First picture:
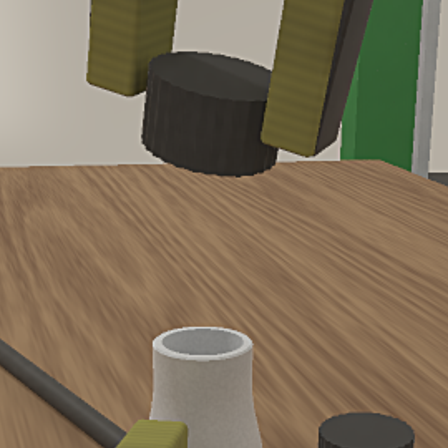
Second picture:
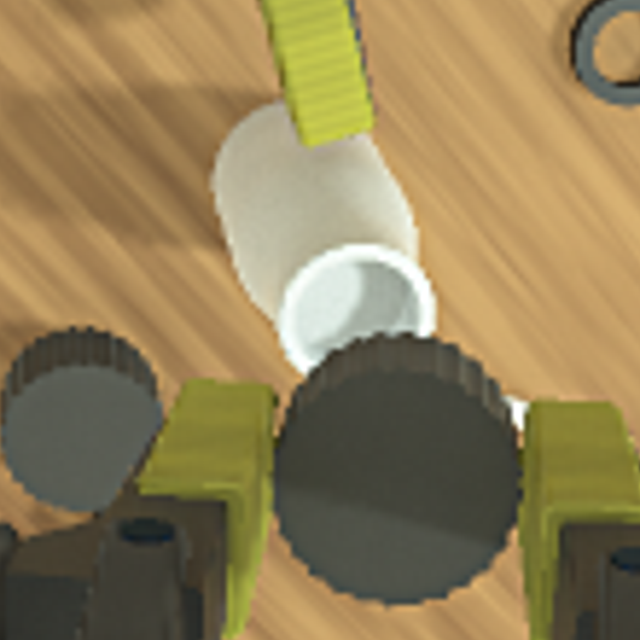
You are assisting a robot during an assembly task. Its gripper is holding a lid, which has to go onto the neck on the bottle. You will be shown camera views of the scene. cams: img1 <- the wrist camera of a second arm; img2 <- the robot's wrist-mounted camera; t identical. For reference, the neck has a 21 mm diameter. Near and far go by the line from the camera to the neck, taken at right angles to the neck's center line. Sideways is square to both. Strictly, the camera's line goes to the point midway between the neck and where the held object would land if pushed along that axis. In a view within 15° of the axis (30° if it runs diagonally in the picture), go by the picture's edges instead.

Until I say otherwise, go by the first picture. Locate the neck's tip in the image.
(203, 341)
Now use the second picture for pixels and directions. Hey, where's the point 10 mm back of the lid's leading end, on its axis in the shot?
(396, 475)
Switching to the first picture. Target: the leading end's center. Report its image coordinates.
(209, 148)
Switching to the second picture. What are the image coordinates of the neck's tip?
(357, 319)
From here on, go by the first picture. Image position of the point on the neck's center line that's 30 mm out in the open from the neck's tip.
(202, 200)
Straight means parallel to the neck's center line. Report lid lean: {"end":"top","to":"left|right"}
{"end":"top","to":"right"}
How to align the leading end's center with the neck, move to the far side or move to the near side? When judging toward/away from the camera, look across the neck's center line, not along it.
far side
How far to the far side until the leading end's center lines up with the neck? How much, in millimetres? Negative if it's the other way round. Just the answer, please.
3.2
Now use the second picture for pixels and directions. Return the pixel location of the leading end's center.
(398, 445)
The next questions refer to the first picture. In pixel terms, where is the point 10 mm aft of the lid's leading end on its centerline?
(216, 99)
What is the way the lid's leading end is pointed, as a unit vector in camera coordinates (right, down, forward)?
[-0.20, 0.83, 0.51]
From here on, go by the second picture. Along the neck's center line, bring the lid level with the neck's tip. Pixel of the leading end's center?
(338, 303)
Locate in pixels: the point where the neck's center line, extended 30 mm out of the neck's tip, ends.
(401, 420)
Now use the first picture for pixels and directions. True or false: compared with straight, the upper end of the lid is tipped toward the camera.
True
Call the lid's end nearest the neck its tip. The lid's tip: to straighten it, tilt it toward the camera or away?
Toward, by 13°.
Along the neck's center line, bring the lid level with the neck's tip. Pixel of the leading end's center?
(209, 346)
